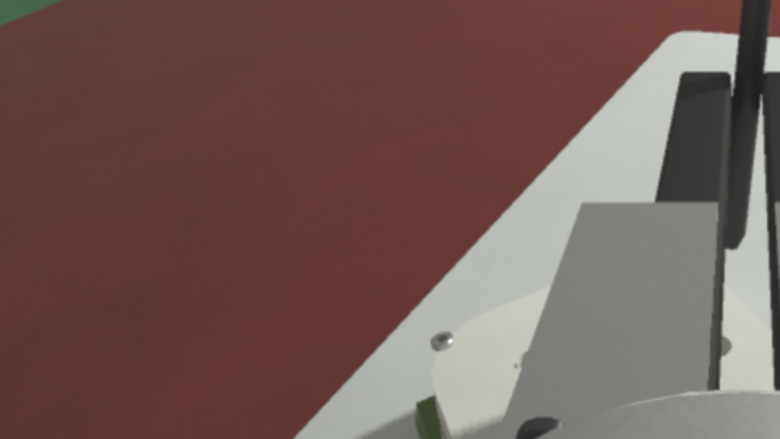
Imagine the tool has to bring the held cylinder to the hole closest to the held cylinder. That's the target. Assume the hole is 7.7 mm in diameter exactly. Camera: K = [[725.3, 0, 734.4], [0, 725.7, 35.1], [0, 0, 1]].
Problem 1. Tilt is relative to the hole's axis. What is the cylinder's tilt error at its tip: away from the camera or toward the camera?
The tip is off by 3° toward the camera.
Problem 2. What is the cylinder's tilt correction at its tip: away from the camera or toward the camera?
The tip needs 3° away from the camera.
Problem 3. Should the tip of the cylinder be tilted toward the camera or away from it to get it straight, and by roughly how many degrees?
Away from the camera, 3°
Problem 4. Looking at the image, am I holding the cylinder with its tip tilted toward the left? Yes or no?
Yes
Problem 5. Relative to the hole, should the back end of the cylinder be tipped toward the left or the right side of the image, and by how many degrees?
Toward the left side, 4 degrees
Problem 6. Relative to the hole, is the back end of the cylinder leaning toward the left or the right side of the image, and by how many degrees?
Toward the right side, 4 degrees
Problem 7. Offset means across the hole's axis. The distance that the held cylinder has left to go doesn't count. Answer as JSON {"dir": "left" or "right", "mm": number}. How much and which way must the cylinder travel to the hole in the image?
{"dir": "left", "mm": 3.1}
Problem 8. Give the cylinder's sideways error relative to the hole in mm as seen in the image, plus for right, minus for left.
+3.1 mm
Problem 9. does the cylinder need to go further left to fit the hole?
yes
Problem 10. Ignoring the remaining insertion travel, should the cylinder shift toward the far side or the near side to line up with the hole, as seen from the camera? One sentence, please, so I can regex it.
It should shift toward the near side.
